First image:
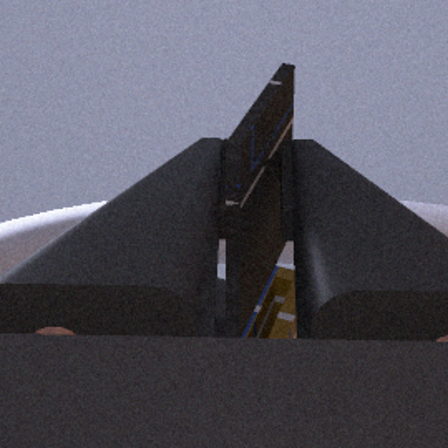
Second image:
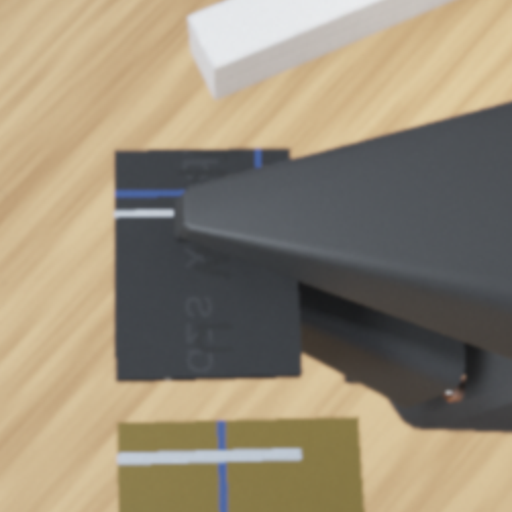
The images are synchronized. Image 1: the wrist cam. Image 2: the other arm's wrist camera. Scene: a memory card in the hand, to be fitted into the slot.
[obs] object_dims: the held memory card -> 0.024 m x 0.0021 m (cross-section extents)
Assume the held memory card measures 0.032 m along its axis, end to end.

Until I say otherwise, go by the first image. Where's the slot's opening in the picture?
(259,332)
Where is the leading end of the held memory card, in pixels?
(260,283)
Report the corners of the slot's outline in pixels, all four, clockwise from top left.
(275,276), (293,280), (240,400), (220,393)
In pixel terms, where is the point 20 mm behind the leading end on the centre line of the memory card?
(262,172)
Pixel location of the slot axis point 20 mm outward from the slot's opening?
(261,222)
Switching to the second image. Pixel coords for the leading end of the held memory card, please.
(209,379)
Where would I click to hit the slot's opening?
(237,425)
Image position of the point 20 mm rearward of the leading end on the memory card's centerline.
(205,233)
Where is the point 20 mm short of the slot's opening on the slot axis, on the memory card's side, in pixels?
(232,277)
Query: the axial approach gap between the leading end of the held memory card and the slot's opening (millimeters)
5.9
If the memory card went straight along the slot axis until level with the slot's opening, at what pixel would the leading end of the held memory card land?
(210,424)
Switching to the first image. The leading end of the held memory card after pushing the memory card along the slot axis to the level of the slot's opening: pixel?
(259,314)
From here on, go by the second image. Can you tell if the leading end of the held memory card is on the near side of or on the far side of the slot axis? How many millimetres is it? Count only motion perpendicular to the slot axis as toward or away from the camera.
1.4 mm to the near side
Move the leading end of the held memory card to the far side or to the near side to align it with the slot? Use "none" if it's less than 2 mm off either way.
none
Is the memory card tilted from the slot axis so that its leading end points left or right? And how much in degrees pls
0.1° right
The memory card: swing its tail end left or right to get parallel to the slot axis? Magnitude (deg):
0.1° right
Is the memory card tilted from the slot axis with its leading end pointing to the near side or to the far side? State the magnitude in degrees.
0.0°
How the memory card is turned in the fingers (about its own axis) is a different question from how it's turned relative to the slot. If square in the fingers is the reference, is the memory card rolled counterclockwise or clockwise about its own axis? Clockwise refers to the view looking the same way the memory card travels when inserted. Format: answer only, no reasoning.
Clockwise
